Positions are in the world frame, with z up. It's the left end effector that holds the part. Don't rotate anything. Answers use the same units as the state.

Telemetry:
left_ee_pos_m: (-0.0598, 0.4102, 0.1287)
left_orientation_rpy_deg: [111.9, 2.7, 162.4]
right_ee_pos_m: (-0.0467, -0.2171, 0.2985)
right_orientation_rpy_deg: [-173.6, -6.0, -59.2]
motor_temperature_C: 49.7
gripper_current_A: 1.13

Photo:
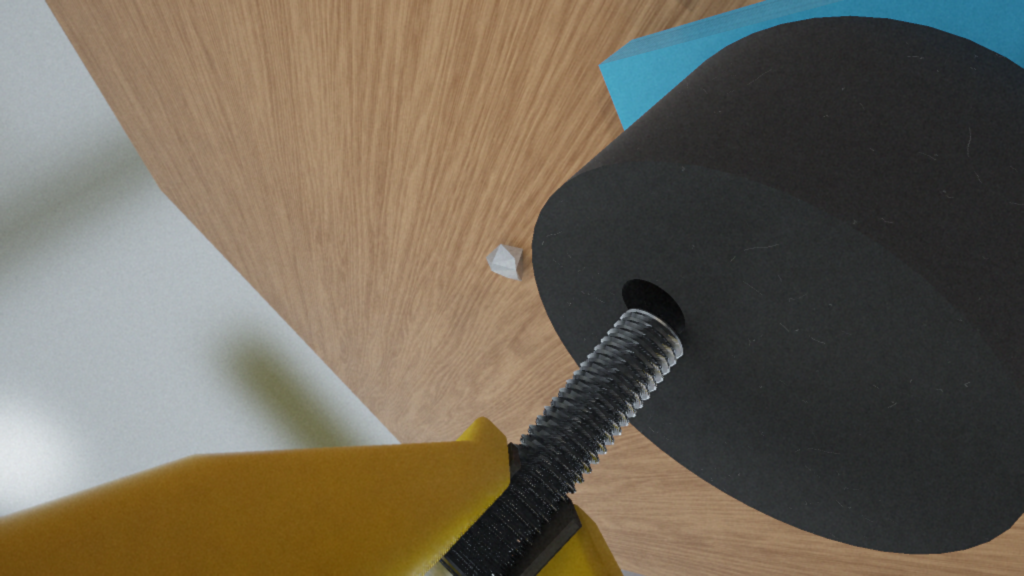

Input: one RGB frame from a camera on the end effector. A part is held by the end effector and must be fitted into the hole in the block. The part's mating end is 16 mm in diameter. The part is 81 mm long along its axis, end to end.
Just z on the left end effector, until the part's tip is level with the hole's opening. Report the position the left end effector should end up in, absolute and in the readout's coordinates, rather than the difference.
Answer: (-0.0598, 0.4102, 0.1257)
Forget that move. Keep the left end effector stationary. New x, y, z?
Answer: (-0.0598, 0.4102, 0.1287)
